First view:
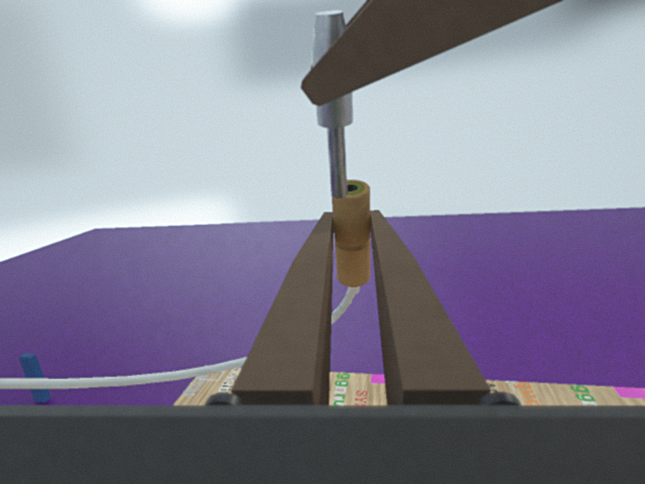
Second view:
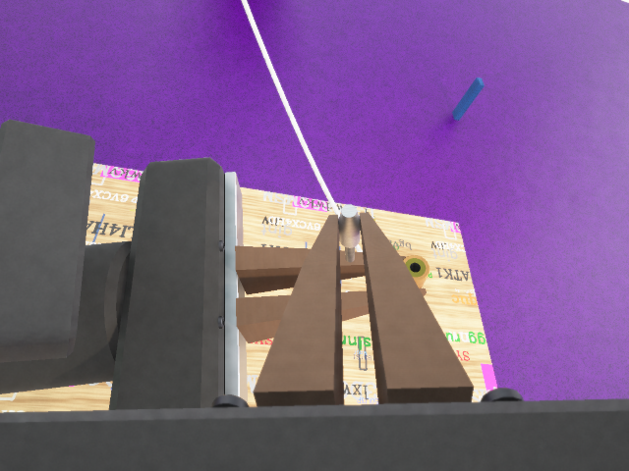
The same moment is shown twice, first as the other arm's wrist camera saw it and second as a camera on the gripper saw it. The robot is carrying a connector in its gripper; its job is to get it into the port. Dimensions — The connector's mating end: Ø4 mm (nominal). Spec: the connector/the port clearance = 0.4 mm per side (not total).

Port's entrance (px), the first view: (350, 188)
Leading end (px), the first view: (339, 195)
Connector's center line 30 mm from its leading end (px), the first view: (331, 60)
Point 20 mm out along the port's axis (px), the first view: (348, 127)
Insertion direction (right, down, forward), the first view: [0.07, 0.80, 0.59]
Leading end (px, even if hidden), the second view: (350, 258)
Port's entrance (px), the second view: (415, 267)
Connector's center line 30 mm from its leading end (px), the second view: (349, 223)
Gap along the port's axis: 13.7 mm
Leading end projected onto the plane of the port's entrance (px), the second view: (350, 270)
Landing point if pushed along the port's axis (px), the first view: (341, 241)

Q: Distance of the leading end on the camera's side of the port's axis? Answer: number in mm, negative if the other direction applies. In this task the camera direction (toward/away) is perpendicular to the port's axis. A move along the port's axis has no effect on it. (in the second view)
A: 7.9

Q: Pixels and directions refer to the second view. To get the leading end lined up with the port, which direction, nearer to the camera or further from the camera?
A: Further

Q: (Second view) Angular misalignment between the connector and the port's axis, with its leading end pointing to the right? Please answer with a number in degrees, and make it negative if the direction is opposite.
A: 0

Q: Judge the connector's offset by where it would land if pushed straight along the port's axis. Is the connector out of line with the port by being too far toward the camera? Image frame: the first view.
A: Yes

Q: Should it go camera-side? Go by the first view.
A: No.
